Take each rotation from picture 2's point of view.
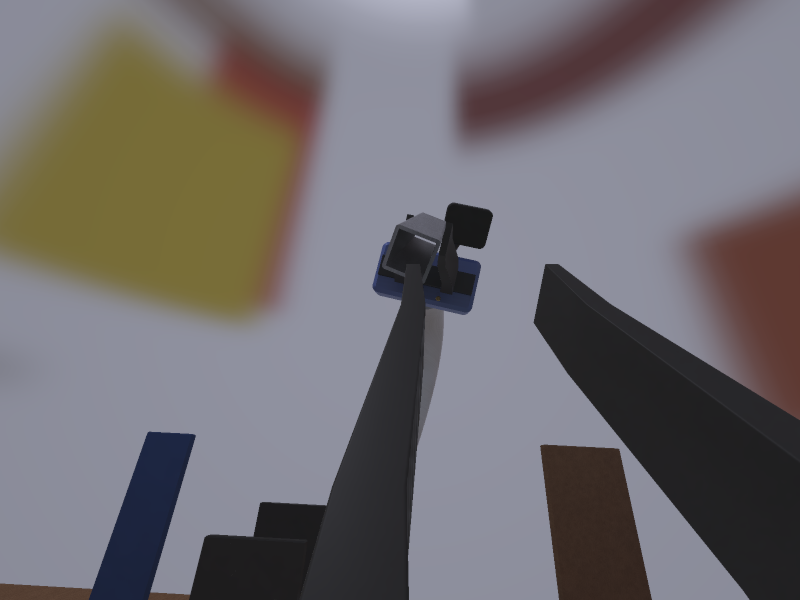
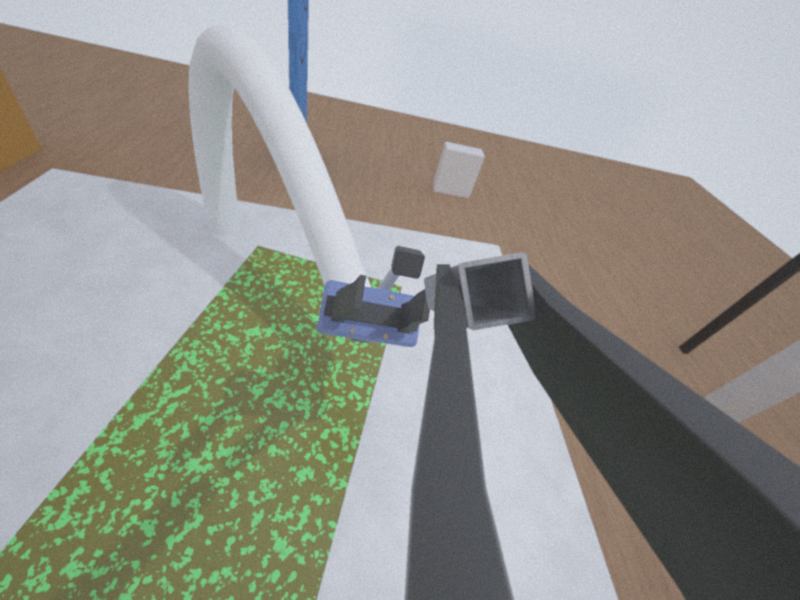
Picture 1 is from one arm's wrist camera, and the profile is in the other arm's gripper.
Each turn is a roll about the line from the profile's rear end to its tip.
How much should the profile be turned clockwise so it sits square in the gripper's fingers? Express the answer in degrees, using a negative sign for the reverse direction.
10

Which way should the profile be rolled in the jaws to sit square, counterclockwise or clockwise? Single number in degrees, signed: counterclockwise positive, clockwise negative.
-10
